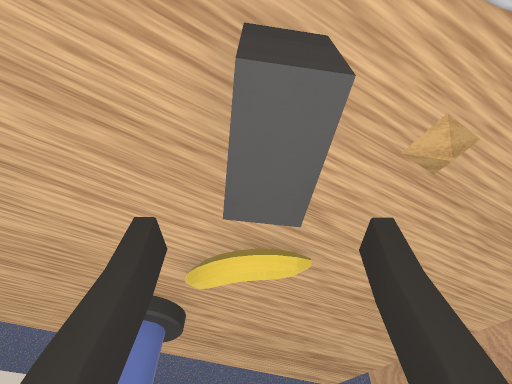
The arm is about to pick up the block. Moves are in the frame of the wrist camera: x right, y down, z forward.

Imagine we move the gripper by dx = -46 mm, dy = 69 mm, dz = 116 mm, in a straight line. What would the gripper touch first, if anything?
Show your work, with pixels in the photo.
Path of the gripper's tip: [262, 234] to [206, 293]
Height above the table: 72 mm to 32 mm
Nothing is in the way.
Answer: Nothing
